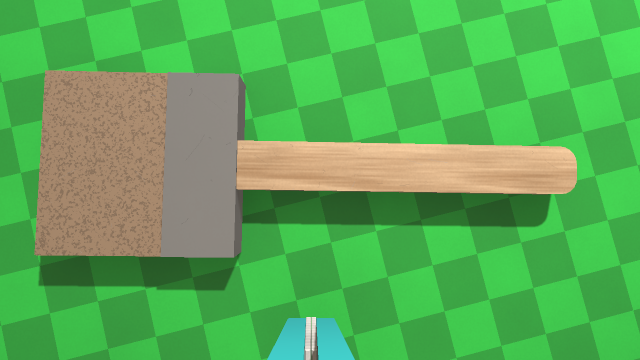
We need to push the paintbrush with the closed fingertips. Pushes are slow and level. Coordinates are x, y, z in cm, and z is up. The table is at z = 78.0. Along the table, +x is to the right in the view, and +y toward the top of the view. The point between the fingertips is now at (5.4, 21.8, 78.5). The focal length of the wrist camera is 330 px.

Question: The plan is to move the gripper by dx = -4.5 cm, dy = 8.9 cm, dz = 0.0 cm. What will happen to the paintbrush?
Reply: It slides along with almost no turn.

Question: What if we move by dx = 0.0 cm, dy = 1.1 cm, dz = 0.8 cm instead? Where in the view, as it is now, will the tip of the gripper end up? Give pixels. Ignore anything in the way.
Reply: (312, 308)

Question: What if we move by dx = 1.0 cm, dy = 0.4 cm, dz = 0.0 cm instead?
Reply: (337, 321)
